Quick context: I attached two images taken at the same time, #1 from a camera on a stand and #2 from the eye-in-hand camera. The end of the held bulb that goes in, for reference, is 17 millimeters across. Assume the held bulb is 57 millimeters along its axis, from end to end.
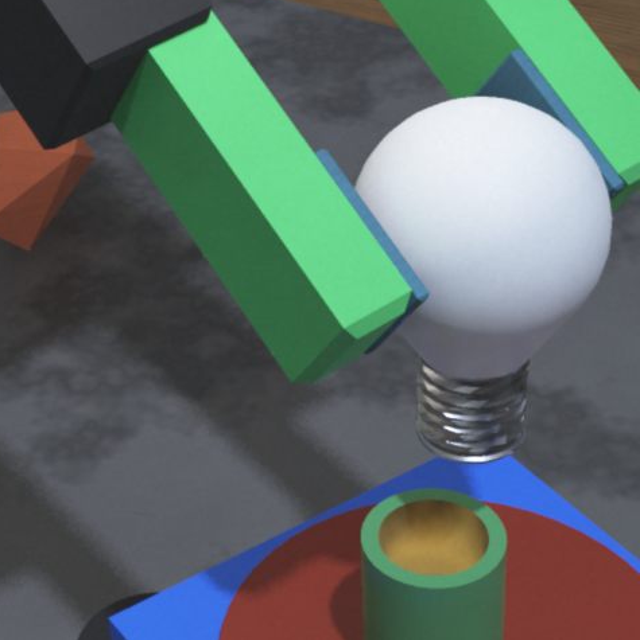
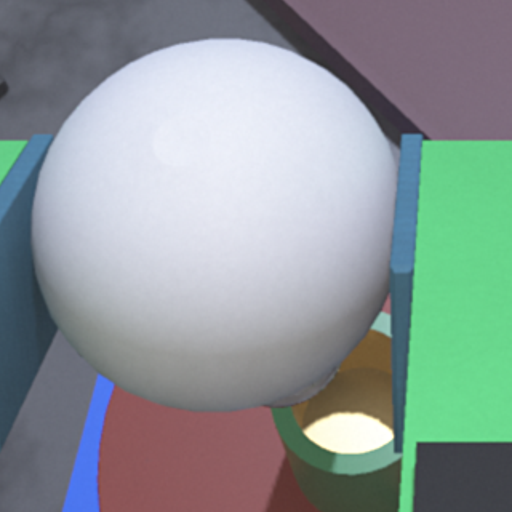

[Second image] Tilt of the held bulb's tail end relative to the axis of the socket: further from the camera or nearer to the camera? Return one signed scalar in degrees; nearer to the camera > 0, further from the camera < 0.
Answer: +1

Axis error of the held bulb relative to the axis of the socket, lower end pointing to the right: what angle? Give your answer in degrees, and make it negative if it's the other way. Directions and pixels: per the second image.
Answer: +3

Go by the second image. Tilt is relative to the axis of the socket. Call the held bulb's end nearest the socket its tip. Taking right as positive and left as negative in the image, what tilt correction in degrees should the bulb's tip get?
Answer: -3°

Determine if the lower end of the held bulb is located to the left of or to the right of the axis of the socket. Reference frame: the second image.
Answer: Left
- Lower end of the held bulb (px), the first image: [469, 433]
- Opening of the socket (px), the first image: [433, 536]
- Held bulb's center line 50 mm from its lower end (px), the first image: [480, 158]
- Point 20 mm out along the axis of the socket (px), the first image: [433, 443]
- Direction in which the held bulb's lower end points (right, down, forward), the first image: [0.10, 0.83, 0.55]
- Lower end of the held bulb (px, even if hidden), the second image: [282, 343]
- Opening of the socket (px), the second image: [353, 388]
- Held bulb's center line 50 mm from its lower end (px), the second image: [198, 174]
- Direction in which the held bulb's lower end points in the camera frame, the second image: [0.05, 0.55, 0.84]
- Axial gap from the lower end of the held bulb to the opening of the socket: 18 mm
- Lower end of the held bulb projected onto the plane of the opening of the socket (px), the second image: [296, 388]
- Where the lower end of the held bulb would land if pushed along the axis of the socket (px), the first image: [468, 514]

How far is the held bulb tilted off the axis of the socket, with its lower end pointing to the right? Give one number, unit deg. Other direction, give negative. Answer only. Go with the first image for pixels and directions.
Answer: -1
